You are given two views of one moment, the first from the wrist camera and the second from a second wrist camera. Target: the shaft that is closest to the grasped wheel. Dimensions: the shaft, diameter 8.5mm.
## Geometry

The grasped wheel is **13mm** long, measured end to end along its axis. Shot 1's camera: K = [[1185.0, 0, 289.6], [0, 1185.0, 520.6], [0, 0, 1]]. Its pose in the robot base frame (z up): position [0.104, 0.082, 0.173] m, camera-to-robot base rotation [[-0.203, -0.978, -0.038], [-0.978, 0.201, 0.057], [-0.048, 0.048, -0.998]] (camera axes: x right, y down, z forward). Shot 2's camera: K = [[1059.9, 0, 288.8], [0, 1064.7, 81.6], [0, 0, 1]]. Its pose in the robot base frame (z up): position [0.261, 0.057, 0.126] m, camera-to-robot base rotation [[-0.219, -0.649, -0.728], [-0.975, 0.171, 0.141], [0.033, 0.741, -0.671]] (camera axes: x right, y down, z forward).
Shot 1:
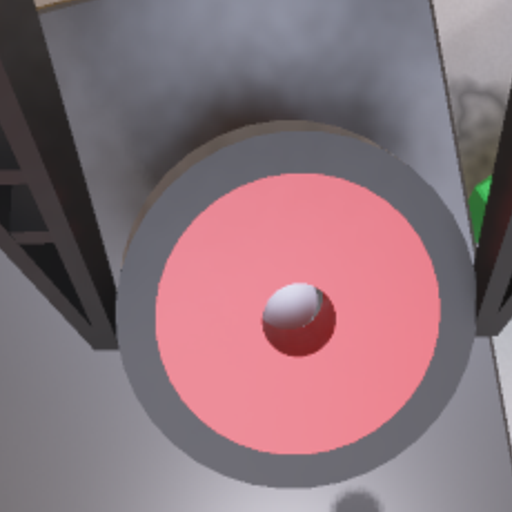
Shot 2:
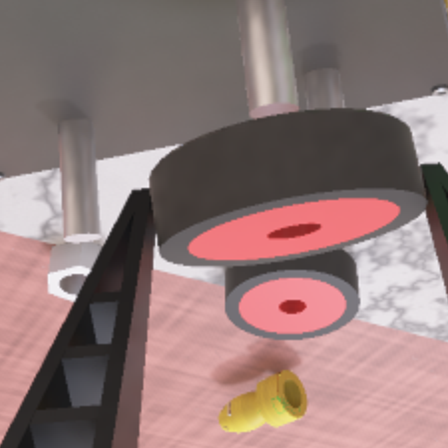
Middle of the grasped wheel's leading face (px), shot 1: (288, 296)
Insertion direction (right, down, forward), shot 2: [-0.13, -0.93, 0.35]
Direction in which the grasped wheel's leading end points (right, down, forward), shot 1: [-0.10, -0.41, 0.91]
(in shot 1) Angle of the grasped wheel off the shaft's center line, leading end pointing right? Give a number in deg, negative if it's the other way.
-3
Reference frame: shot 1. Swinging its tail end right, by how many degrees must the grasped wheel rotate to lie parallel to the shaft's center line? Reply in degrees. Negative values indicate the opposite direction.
-3
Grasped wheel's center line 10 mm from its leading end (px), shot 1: (296, 315)
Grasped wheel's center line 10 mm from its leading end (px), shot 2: (291, 214)
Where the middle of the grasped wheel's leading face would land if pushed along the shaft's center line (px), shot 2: (274, 106)
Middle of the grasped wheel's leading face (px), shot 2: (280, 155)
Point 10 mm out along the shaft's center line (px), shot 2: (281, 168)
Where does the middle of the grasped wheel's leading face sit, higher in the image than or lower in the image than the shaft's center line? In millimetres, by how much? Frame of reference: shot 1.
Higher, 2.8 mm
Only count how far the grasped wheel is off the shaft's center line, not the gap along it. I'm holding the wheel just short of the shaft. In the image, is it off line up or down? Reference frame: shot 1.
up
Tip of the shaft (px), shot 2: (274, 111)
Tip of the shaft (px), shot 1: (286, 301)
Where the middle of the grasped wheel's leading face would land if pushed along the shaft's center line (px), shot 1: (286, 280)
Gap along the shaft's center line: 8.7 mm
